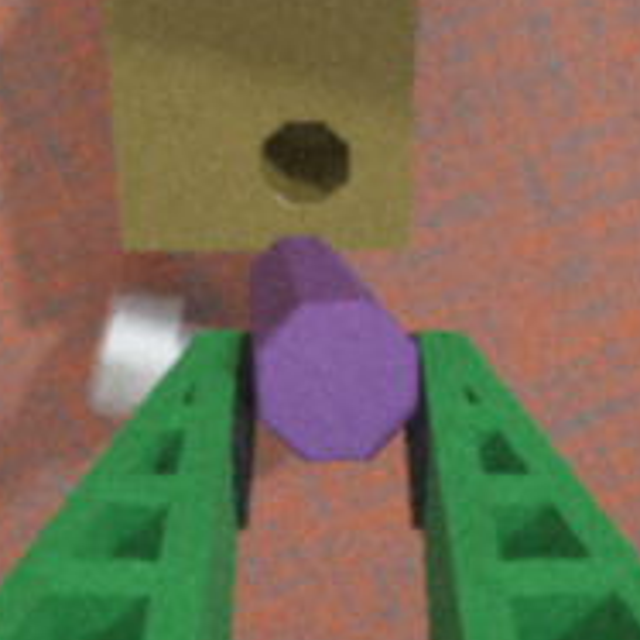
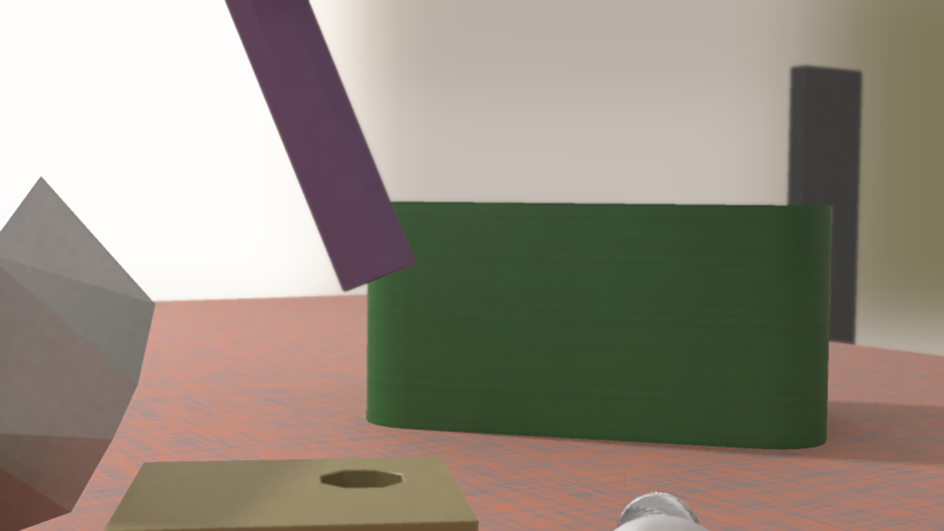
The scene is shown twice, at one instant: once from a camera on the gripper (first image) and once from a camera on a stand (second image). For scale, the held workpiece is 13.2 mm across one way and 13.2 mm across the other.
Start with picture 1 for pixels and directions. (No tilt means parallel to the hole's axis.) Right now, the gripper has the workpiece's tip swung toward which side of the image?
Left

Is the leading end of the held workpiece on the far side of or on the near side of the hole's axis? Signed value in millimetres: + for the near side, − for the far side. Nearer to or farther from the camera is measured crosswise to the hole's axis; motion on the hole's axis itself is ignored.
-3

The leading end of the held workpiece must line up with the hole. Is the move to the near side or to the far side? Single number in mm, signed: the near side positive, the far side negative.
3

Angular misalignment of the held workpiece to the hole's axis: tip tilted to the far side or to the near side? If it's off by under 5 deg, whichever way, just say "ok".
Far side

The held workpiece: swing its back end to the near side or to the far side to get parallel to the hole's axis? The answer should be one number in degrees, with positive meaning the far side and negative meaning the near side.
22.5

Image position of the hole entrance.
(304, 163)

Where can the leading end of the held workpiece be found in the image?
(299, 285)

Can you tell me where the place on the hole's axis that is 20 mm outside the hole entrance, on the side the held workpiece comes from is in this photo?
(302, 219)

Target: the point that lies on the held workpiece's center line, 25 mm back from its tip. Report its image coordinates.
(309, 311)

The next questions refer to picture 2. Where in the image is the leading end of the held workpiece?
(379, 278)

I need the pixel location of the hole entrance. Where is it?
(362, 478)

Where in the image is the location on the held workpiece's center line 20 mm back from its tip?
(335, 170)

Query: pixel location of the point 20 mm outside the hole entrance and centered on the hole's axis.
(363, 362)

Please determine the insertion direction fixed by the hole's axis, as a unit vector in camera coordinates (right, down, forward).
[-0.01, 1.00, 0.05]

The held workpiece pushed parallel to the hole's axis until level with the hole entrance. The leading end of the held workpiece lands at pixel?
(377, 478)

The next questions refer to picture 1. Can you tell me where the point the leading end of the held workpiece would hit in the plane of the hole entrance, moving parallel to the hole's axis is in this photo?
(304, 178)
